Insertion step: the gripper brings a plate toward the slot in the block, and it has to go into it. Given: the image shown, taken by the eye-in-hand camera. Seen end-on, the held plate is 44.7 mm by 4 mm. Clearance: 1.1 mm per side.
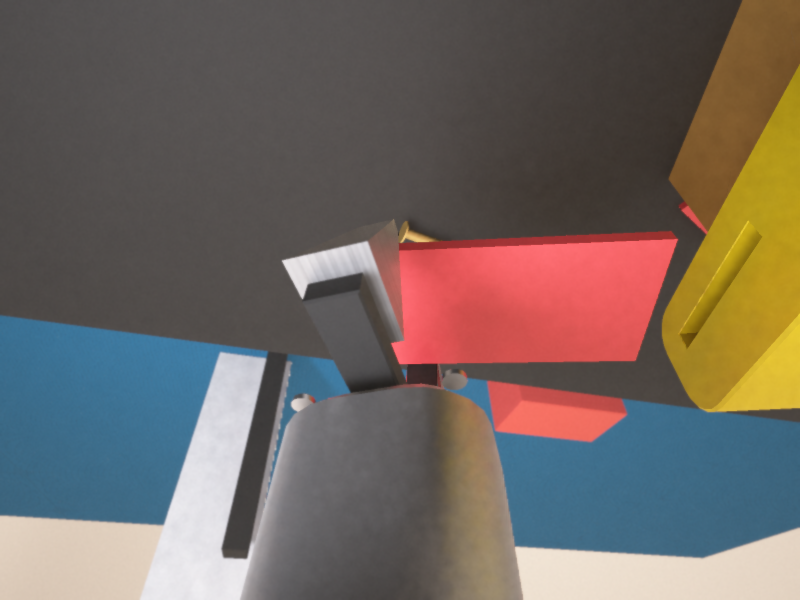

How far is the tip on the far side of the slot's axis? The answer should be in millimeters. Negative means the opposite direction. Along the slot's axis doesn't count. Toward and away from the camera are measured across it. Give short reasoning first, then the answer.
Tip at [652, 302], slot at [713, 292]
Gap along the axis ≈ 18.2 mm
Pushed straight in, it lands at [717, 298]
Its miss has a component of 3.3 px nearer to the camera
Scale that way ≈ 2.25 px/mm
Offset = 3.3 / 2.25 = 1.5 mm
So: -1.5
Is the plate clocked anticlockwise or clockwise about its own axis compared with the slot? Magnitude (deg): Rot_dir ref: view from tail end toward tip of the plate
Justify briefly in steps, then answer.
Across its tip, its midline runs from [633, 356] to [675, 235]
Matched to the slot, that would run from [630, 347] to [680, 243]
So it's rolled about 9° anticlockwise
So: anticlockwise, 9 degrees
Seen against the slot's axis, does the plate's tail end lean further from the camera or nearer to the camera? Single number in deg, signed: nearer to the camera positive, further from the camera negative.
-3
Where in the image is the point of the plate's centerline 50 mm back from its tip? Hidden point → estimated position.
[476, 307]
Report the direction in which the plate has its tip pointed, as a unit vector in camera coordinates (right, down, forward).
[0.99, -0.03, -0.11]
